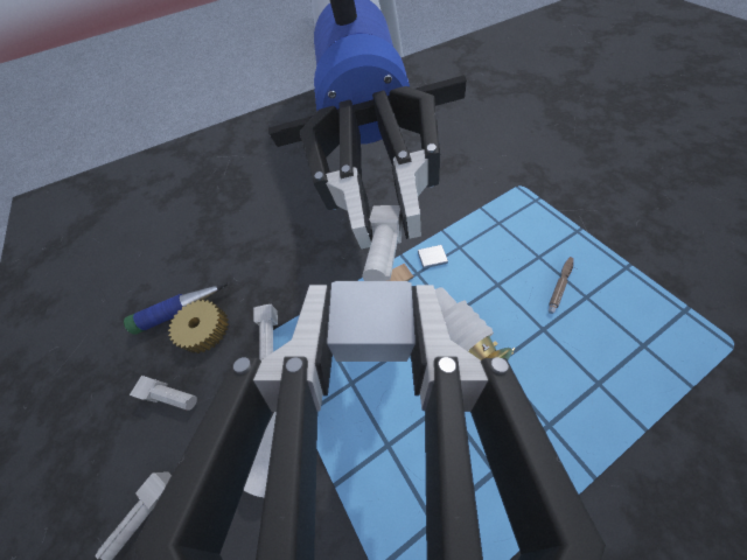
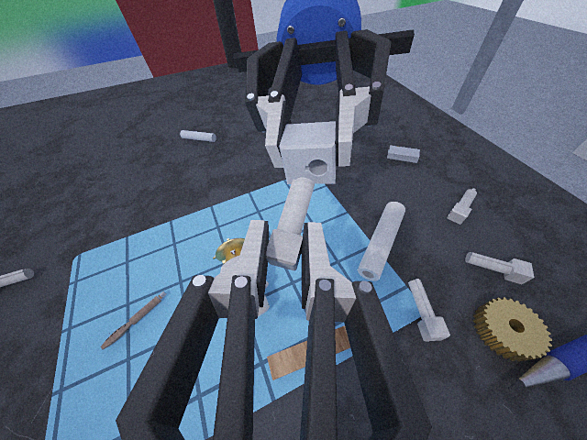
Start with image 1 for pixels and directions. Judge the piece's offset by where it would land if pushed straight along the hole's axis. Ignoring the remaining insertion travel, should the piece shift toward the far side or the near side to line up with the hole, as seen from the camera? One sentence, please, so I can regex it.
It should shift toward the near side.
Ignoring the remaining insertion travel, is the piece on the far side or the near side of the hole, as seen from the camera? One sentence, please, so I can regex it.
It is on the far side.
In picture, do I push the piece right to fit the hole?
No
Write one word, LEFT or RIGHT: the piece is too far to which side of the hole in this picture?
RIGHT
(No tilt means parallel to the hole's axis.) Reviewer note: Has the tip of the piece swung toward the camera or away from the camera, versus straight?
The tip has swung 15° toward the camera.
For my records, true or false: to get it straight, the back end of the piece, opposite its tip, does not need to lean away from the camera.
True
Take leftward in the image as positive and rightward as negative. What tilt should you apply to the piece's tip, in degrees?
-10°
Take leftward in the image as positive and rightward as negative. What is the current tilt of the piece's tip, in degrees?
10°
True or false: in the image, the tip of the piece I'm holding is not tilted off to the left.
False
